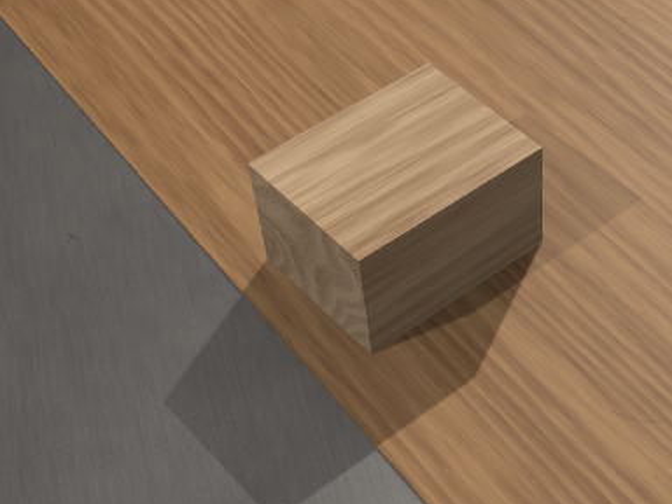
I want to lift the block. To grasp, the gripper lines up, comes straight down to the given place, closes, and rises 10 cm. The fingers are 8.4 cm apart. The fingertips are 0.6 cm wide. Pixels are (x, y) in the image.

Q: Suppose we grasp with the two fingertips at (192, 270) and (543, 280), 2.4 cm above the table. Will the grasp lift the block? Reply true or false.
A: false
